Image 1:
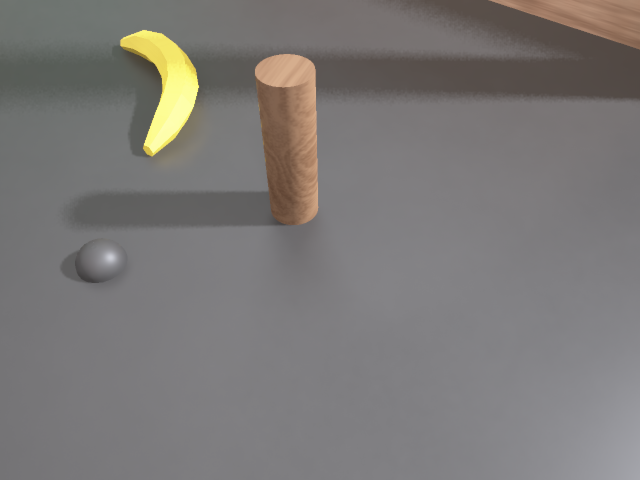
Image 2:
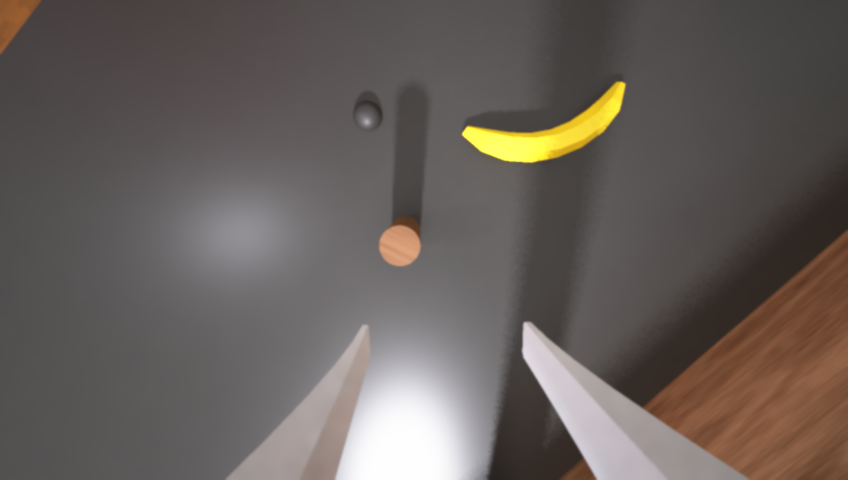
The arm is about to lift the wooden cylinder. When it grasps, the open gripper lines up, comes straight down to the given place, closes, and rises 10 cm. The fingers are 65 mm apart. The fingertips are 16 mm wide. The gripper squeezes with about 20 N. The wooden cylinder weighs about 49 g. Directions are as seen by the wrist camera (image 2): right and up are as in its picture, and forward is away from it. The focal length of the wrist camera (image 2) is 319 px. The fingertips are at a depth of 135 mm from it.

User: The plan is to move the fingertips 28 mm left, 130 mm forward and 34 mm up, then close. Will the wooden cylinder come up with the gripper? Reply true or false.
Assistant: true
